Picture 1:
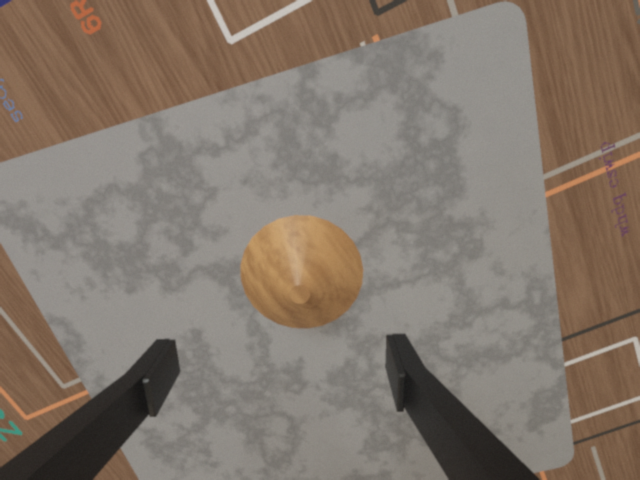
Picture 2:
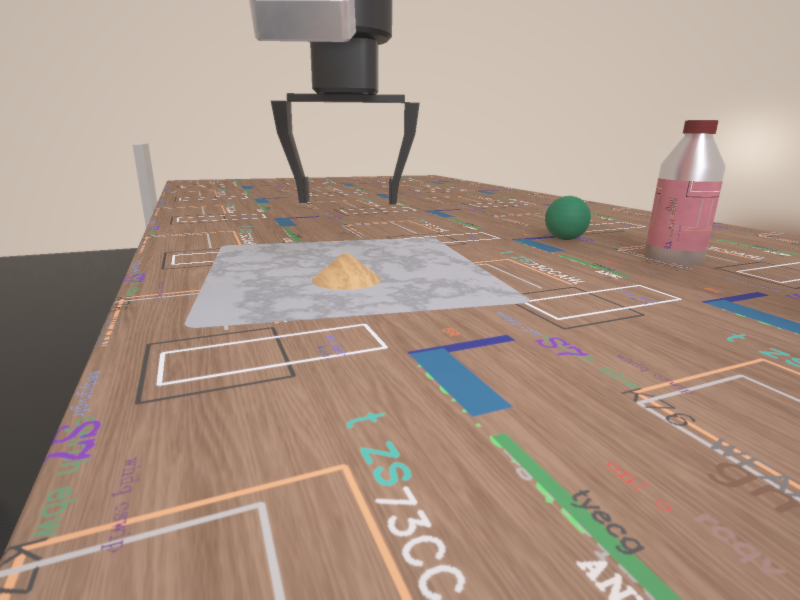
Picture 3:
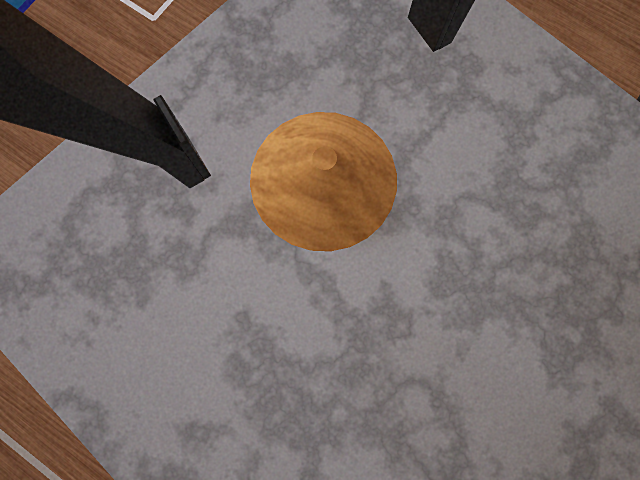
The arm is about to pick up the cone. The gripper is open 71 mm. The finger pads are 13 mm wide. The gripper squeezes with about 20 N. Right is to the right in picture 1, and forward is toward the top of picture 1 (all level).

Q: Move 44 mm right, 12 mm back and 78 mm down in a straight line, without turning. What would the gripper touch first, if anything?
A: The cone
